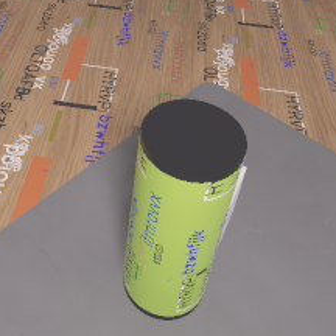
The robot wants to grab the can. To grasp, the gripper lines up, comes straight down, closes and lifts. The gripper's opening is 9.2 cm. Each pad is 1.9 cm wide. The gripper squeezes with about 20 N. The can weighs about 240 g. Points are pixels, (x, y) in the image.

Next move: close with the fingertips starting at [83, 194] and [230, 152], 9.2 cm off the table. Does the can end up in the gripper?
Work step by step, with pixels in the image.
Way in: clear.
The fingers overlap it by 4.2 cm from their tips.
Width at the pads: 5.3 cm
Once gripped, the pads press on it about 15° from head-on.
Weight: about 240 g
Center of mass: [176, 216], 1.5 cm horizontally from the middle of where it's gripped
The pads can hold that.
Answer: Yes
